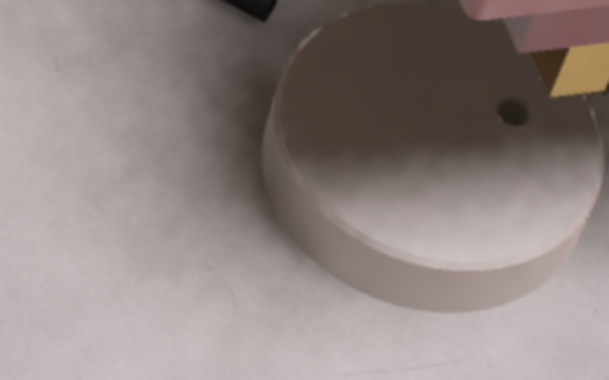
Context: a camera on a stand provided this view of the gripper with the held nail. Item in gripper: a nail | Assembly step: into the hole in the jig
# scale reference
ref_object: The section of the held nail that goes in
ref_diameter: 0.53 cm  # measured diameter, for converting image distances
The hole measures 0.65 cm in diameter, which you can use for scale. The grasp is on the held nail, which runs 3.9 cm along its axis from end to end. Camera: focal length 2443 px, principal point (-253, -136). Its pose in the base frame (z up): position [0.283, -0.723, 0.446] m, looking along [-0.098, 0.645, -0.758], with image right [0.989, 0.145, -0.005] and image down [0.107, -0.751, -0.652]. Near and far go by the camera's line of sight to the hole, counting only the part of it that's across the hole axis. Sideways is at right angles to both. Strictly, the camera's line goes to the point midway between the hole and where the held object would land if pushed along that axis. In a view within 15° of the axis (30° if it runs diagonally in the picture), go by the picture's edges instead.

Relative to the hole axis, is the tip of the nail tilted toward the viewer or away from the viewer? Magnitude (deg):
Can't tell exactly from this view: somewhere between 9.0 deg toward and 21.0 deg away. I'd look again from closer, or from another side.
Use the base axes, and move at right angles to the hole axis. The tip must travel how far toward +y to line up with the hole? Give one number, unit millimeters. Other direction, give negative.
3.2
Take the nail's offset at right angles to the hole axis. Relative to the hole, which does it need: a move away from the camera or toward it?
away
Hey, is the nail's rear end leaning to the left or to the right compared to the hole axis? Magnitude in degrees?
Hard to tell from this view: somewhere between 6.0 deg right and 36.0 deg right. I'd look again from closer, or from another side.
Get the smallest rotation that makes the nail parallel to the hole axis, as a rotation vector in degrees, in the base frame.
[-9, -19, 0]
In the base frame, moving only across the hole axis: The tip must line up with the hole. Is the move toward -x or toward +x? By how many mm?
1.1 mm -x
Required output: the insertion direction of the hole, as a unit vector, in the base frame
[0.00, 0.00, -1.00]
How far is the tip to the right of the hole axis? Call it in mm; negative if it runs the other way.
2.2
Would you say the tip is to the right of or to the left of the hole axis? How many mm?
2.2 mm right
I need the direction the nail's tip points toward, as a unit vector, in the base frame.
[-0.32, 0.15, -0.94]
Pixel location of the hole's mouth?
(514, 111)
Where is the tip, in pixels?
(540, 77)
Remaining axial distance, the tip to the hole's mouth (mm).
17.0 mm
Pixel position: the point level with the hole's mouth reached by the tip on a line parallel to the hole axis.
(520, 124)
